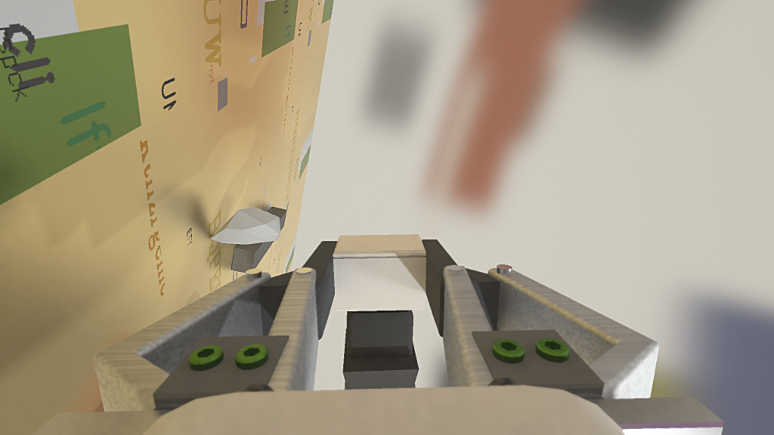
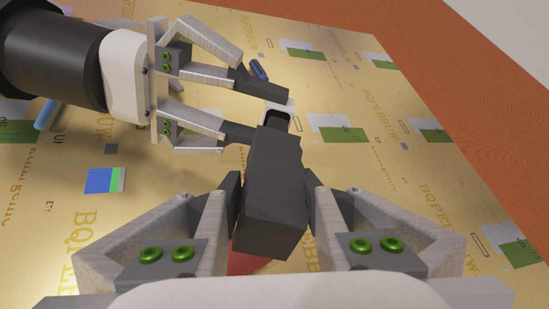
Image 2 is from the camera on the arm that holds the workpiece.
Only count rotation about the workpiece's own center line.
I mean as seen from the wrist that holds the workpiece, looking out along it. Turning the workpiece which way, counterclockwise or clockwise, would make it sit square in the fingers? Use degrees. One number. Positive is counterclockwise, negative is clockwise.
18.1
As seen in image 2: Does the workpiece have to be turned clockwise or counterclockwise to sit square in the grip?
Counterclockwise
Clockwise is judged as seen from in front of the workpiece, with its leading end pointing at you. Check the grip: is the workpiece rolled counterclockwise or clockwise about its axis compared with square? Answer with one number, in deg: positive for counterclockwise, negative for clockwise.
18.1
